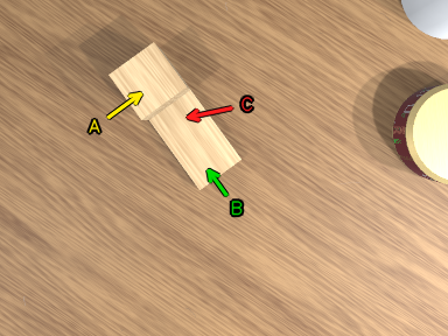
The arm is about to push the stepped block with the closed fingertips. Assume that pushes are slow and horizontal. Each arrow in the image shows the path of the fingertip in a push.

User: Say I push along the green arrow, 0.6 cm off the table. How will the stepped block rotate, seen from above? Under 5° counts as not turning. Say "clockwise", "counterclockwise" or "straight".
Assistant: straight
